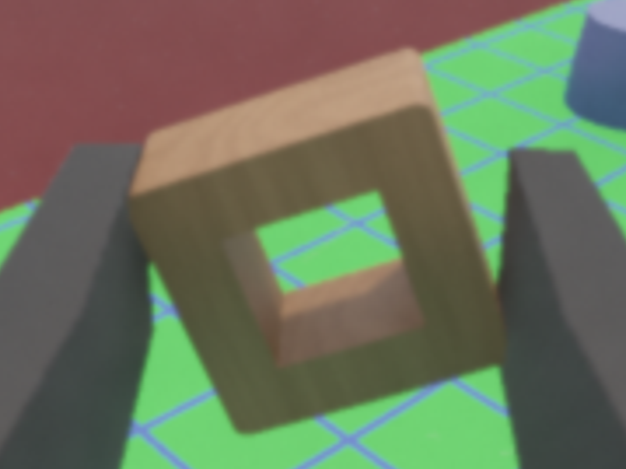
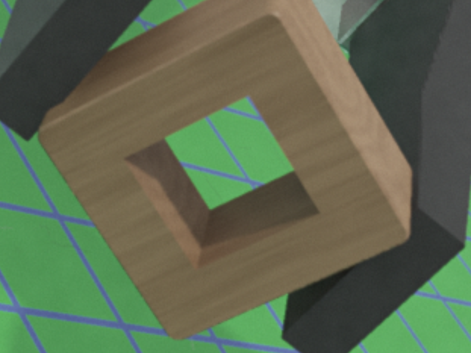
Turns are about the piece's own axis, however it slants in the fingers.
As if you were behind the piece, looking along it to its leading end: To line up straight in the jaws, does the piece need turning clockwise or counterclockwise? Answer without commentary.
Clockwise
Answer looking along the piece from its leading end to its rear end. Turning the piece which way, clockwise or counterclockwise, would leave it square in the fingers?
Counterclockwise
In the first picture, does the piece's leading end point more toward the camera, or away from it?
Away
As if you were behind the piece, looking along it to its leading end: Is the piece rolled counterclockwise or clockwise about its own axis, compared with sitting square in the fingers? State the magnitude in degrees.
Counterclockwise, 20 degrees
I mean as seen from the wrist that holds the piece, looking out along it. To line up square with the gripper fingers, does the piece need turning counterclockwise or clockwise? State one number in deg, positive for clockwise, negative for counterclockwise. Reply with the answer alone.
20
